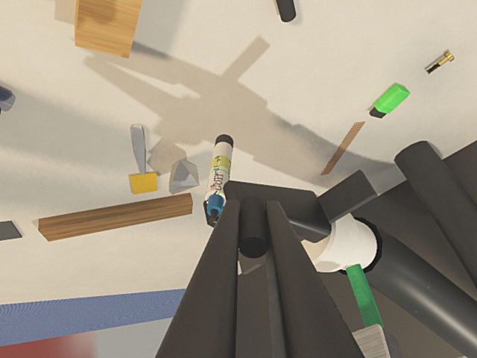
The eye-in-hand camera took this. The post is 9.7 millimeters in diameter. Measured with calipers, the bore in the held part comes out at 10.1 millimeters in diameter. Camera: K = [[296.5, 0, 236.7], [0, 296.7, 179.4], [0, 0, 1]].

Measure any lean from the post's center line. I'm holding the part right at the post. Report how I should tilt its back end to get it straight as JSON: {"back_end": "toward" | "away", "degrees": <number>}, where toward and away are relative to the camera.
{"back_end": "away", "degrees": 8}

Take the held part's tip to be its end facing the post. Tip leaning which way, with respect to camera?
Away from the camera.

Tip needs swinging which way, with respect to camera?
Toward the camera.

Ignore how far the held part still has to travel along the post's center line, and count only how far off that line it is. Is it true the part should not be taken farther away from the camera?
No

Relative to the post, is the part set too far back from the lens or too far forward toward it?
Too far forward toward the lens, 21.4 mm.

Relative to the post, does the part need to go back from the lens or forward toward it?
Back from the lens, 21.4 mm.

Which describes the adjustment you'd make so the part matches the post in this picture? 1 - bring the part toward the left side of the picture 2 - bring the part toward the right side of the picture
1
